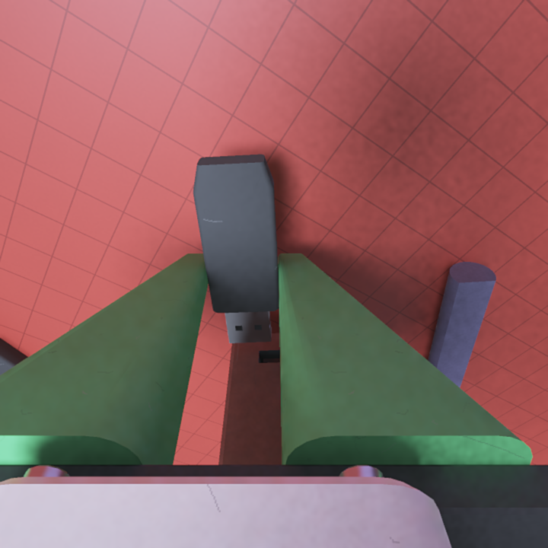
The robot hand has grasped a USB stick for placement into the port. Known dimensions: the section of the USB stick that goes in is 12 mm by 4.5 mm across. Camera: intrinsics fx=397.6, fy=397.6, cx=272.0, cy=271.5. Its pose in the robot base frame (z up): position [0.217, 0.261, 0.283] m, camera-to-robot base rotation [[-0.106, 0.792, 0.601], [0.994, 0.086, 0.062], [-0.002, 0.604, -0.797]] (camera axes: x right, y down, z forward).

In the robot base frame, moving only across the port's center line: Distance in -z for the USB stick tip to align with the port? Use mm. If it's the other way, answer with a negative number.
-1.6
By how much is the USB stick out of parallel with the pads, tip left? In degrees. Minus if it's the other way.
-3
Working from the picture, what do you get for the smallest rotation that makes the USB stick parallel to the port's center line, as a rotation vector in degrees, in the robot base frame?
[-1, 4, 0]
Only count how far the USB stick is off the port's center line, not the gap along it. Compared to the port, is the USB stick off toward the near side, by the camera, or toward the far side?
Toward the far side, 2.4 mm.
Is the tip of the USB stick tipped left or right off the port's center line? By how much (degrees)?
Left, 1 degree
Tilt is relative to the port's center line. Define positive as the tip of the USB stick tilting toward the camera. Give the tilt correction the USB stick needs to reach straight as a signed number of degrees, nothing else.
-4
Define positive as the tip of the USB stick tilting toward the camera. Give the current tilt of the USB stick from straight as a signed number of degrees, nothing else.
4
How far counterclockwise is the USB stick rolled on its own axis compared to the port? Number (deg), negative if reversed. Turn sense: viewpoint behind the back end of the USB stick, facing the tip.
0
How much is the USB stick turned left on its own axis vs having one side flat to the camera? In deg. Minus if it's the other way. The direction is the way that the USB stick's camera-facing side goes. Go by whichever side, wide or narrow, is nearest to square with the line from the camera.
+7
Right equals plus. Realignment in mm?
7.8 mm
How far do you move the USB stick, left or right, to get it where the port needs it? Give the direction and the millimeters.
7.8 mm right
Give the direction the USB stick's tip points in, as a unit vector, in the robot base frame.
[0.99, 0.16, 0.07]
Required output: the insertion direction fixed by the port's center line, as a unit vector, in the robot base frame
[0.99, 0.16, 0.00]
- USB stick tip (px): (250, 337)
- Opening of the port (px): (279, 356)
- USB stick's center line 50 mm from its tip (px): (231, 166)
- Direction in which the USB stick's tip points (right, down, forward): [0.05, 0.84, 0.55]
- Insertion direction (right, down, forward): [0.06, 0.80, 0.60]
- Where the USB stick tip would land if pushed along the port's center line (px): (252, 352)
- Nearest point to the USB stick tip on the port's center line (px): (278, 340)
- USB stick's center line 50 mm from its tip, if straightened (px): (228, 172)
